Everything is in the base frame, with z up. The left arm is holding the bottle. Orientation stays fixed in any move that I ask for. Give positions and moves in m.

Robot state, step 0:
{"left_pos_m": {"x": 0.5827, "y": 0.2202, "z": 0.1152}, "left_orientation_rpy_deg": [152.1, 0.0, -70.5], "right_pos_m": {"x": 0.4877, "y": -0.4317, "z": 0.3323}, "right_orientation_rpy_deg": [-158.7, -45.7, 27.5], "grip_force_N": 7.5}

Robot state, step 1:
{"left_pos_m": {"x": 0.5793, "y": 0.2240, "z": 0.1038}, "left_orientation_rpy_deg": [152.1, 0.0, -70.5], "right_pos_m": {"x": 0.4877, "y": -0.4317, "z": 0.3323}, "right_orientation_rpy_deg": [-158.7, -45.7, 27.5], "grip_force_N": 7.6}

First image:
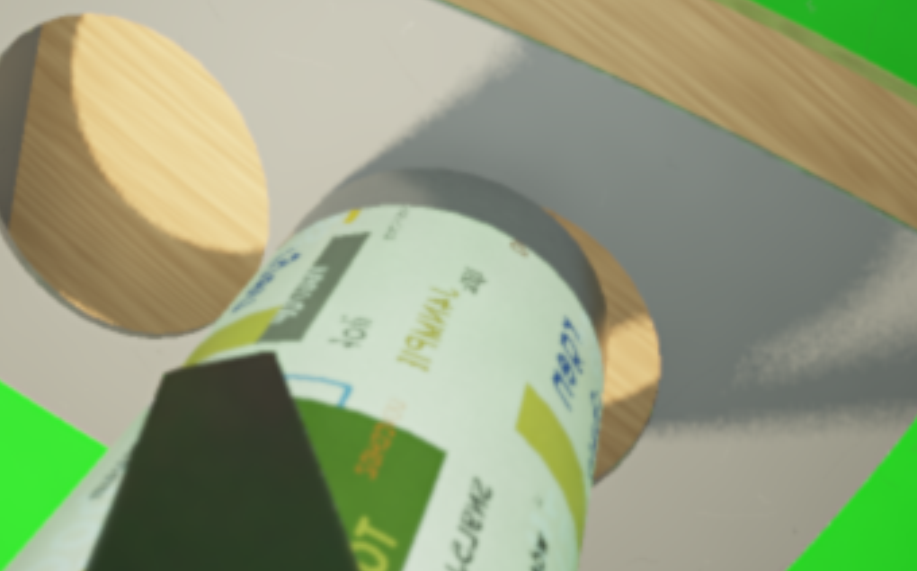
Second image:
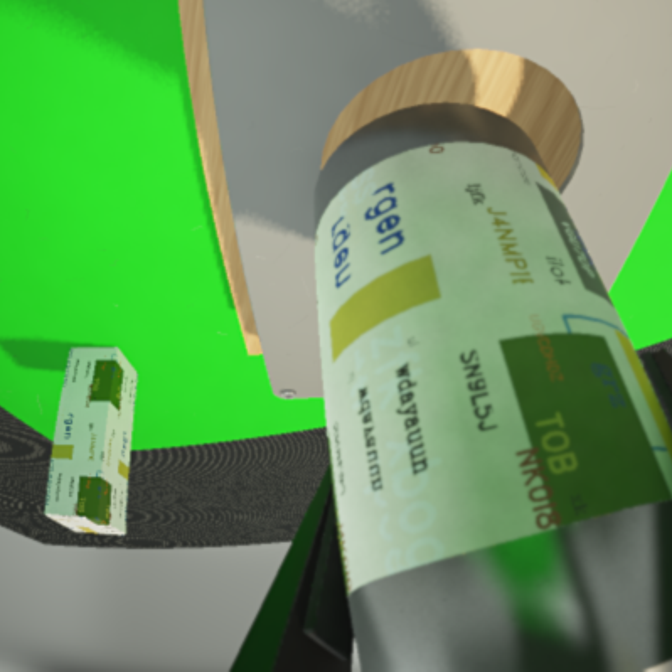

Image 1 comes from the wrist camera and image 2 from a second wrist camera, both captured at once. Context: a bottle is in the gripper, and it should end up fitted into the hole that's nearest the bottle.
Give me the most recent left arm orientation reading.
[152.1, 0.0, -70.5]
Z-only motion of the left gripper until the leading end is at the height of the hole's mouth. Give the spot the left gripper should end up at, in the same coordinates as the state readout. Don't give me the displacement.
{"x": 0.5793, "y": 0.2240, "z": 0.1027}
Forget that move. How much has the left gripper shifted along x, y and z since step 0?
{"x": -0.0034, "y": 0.0038, "z": -0.0114}
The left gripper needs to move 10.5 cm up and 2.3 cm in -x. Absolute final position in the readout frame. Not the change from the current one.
{"x": 0.5563, "y": 0.2240, "z": 0.2088}
